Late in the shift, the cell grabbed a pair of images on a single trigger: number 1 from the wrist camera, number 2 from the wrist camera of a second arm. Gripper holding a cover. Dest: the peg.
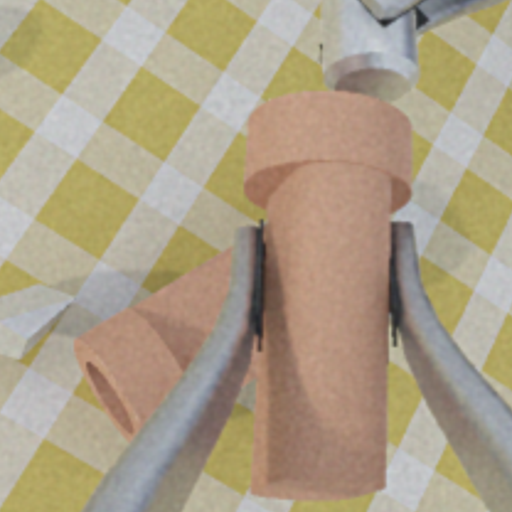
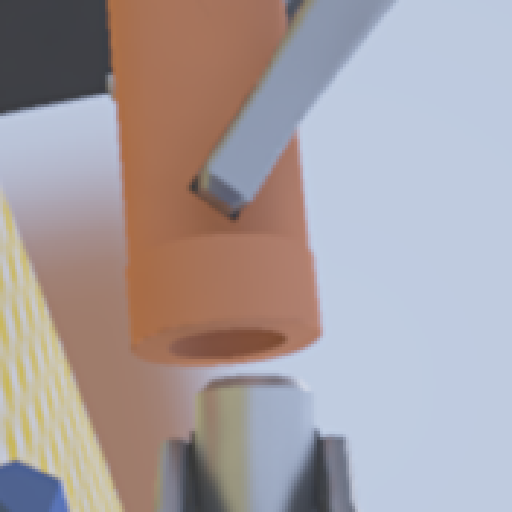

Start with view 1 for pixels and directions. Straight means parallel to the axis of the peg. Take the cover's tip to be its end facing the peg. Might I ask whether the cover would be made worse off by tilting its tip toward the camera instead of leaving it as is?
Yes
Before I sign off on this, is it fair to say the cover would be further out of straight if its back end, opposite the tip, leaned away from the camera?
Yes
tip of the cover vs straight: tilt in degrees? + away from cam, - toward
-3°
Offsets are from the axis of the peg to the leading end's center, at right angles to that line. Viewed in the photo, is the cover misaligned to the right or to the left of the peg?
Left
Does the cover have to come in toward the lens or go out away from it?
in
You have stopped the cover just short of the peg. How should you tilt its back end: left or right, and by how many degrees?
Right, 4°
